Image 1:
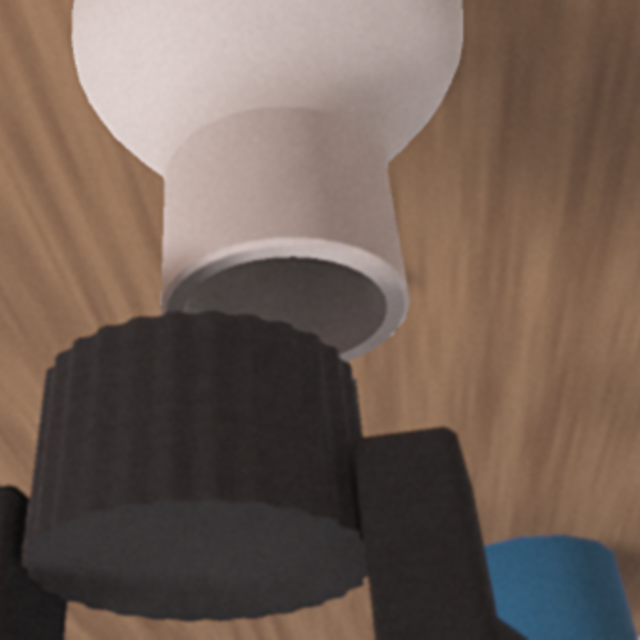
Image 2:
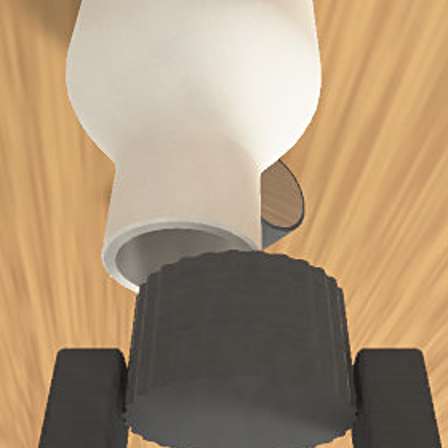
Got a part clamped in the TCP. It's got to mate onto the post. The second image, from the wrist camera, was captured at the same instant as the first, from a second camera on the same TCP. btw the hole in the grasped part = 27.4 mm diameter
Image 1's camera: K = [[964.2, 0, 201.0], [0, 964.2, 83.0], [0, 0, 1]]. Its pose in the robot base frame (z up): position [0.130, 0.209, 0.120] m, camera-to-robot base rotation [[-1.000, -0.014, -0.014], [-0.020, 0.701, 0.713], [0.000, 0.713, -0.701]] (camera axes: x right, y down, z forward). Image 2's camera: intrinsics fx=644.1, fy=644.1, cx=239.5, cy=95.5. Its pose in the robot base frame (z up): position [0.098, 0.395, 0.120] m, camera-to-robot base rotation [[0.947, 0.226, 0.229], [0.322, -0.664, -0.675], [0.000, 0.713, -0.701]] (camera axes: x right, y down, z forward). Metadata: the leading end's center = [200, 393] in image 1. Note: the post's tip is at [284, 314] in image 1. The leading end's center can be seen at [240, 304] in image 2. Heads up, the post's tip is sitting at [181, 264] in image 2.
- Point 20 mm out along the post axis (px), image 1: [297, 502]
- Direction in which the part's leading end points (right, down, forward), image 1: [0.00, -0.71, 0.70]
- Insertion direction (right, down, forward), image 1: [0.00, -0.71, 0.70]
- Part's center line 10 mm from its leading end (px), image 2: [240, 368]
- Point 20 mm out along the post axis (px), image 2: [173, 388]
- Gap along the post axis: 7 mm
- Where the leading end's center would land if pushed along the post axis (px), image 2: [240, 263]
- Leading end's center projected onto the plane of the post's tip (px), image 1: [200, 331]
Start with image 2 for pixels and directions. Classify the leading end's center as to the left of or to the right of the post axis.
Right
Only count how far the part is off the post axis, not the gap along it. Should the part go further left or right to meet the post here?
left
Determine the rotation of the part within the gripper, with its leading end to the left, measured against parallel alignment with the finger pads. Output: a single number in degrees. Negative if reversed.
0
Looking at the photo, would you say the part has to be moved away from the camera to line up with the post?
Yes
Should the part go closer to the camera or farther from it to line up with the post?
Farther
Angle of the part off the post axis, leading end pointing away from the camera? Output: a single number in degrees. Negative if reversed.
0
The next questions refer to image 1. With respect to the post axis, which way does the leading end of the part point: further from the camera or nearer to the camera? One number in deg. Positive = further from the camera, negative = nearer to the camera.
0
